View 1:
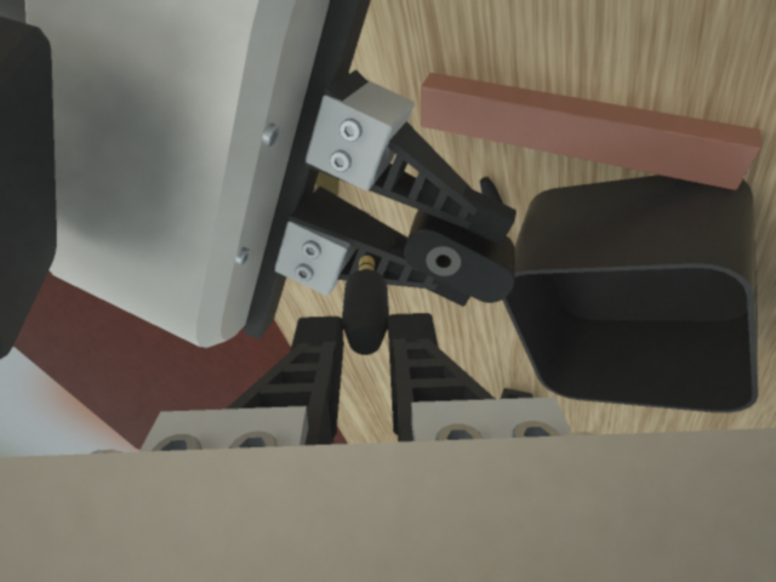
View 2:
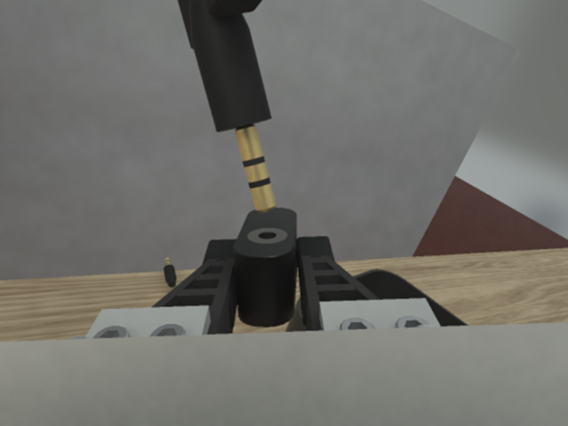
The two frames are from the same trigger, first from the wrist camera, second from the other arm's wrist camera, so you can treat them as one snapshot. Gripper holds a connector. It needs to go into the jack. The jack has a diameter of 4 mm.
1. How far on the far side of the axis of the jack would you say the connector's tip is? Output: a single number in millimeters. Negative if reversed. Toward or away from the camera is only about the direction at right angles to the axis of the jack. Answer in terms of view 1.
-1.5

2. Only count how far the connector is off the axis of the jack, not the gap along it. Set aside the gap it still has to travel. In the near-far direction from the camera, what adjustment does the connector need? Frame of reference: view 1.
Move it farther from the camera.
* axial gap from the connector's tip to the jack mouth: 12.0 mm
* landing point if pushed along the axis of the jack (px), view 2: (268, 275)
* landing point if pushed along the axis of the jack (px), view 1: (377, 236)
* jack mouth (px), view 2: (267, 235)

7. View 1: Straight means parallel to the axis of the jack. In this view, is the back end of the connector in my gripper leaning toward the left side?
No

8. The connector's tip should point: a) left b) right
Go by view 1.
b
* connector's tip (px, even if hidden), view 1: (366, 261)
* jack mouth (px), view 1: (443, 261)
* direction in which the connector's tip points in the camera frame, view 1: [-0.03, -0.45, 0.89]
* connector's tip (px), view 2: (266, 210)

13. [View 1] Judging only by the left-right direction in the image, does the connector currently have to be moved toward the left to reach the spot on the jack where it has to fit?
No
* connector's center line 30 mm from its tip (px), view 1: (365, 327)

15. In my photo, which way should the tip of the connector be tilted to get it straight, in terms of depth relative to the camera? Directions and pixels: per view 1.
Toward the camera

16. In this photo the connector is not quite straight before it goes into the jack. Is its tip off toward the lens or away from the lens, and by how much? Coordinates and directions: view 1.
Away from the lens, 12°
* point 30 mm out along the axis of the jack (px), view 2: (262, 90)

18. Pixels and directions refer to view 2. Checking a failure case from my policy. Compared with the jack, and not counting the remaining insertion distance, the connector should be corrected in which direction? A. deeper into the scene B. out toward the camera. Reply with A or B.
A

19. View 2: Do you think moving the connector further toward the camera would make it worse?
Yes
